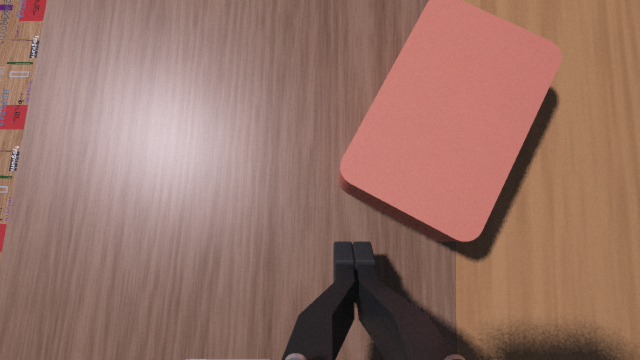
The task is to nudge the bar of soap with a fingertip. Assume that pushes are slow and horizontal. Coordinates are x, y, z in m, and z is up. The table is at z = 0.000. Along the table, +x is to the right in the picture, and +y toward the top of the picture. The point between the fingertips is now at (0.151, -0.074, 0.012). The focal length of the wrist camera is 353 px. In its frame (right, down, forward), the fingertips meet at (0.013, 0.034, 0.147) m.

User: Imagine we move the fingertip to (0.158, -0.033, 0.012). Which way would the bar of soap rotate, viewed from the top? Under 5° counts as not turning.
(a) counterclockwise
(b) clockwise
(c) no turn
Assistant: b
